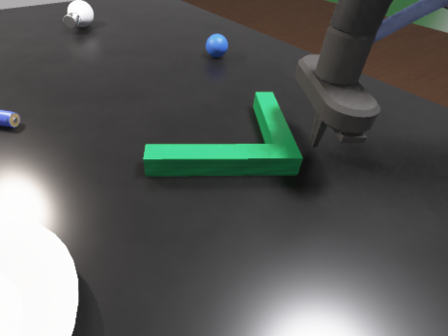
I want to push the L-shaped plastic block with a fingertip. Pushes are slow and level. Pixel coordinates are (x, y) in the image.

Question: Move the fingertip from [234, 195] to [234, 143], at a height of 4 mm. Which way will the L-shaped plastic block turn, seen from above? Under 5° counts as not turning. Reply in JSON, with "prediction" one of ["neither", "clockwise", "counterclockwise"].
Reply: {"prediction": "clockwise"}
